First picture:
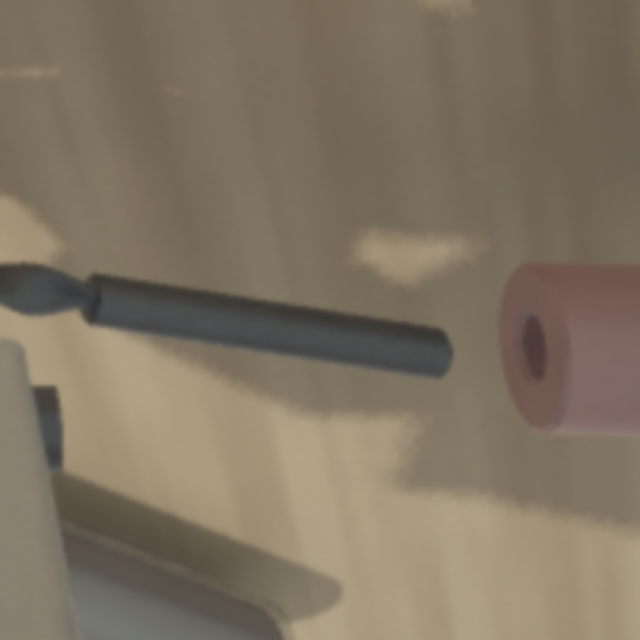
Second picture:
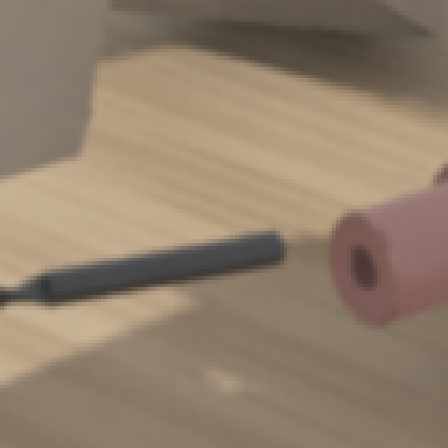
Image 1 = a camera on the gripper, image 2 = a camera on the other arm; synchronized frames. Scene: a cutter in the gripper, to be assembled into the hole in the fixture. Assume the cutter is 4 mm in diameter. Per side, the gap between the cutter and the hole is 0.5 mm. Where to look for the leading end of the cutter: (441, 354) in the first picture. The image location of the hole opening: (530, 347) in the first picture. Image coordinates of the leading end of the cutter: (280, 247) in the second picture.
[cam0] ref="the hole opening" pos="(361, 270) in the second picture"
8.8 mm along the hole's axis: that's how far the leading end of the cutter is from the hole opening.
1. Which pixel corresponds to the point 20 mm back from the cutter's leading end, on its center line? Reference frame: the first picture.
(190, 314)
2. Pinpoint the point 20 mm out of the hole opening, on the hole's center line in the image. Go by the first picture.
(272, 340)
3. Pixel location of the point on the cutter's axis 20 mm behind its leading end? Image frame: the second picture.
(112, 277)
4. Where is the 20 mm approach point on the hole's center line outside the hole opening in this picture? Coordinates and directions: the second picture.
(217, 318)
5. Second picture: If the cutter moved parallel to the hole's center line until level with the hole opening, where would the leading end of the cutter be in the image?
(342, 227)
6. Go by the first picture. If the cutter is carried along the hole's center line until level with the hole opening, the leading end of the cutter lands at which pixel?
(559, 357)
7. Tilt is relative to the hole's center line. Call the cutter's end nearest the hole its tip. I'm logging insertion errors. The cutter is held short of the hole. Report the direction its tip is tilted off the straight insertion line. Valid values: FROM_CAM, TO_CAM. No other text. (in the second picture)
TO_CAM
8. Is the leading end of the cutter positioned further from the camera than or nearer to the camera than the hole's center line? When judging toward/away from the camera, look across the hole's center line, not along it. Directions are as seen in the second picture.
Further
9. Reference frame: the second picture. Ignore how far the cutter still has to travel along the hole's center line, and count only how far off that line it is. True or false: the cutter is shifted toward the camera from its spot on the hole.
False
